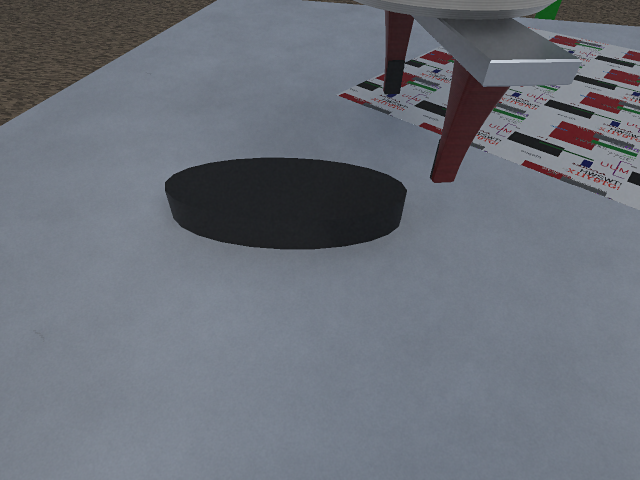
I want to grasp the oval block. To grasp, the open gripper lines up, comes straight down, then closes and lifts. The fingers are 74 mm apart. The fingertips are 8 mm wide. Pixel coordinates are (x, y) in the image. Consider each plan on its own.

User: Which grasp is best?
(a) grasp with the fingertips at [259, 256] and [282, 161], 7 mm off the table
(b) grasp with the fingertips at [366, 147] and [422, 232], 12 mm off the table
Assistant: (a)

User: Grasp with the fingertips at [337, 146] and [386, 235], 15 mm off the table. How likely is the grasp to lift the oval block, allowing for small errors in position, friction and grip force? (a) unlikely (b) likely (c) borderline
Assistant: c

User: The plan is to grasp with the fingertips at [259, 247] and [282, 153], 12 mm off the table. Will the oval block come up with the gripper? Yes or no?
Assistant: Yes

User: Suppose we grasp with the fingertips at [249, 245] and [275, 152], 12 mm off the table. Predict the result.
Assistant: It's held firmly, and lifts cleanly.

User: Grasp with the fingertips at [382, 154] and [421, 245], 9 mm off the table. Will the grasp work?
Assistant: No.

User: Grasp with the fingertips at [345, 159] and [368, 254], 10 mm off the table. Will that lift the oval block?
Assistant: Yes

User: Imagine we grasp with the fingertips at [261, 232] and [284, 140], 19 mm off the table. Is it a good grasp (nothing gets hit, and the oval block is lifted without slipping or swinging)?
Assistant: No

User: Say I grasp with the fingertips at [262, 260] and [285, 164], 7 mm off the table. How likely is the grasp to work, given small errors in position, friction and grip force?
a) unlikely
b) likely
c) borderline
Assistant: b

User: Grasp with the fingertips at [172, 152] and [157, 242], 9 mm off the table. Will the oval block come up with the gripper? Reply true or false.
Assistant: false

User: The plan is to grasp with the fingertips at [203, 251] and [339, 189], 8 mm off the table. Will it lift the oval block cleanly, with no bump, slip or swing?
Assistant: No.

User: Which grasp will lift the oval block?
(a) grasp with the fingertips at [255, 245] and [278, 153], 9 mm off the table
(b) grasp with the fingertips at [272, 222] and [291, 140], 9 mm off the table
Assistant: (a)
